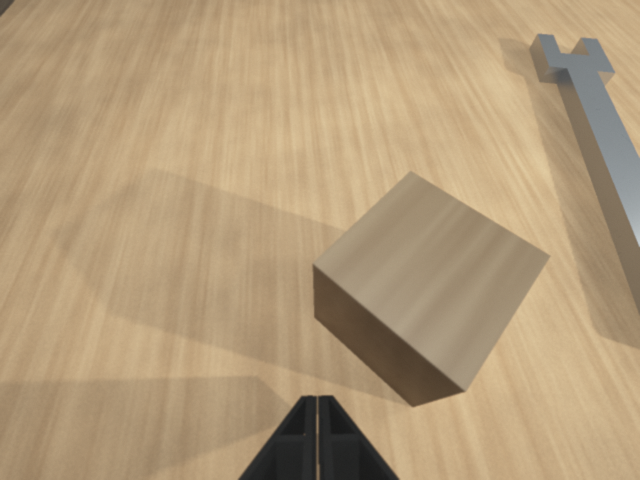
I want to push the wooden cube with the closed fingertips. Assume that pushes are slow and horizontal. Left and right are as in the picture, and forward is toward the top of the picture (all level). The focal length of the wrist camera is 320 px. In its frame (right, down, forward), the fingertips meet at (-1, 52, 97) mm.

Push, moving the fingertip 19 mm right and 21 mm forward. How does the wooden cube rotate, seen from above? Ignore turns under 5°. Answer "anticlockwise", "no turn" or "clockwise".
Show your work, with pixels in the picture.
The push goes from (317, 410) to (375, 338).
In the picture, it goes mostly up.
The center of mass is at (411, 292). Projected to the push's height, it's at (401, 307).
The push's line passes through the center of mass.
Pushing up, through the center of mass, slides it with almost no turn.
Answer: no turn

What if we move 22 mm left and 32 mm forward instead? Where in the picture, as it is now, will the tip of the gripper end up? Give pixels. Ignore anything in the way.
(256, 308)

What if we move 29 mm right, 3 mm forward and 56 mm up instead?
(501, 365)

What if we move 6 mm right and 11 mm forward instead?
(337, 370)

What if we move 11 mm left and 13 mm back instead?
(277, 461)

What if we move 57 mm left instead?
(129, 410)

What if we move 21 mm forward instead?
(317, 340)

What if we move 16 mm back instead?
(317, 475)
